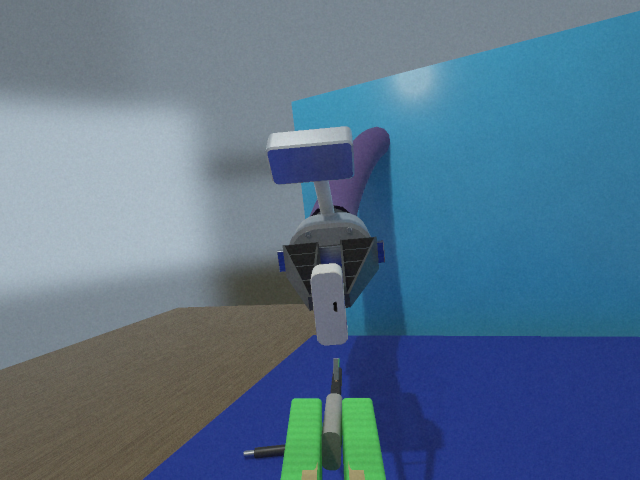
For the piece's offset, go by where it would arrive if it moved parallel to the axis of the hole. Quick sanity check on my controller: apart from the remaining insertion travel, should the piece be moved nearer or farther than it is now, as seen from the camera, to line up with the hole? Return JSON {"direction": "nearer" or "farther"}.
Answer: {"direction": "nearer"}
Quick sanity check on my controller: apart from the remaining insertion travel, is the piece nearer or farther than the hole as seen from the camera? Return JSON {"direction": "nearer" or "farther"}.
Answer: {"direction": "farther"}
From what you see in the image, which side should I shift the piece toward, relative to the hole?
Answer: The left
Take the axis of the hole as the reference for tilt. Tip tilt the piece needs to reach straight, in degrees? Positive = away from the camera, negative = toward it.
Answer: -5°
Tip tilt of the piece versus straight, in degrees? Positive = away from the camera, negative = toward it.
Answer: +5°
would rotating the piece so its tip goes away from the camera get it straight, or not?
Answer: no
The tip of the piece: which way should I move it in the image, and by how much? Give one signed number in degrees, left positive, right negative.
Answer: 3°
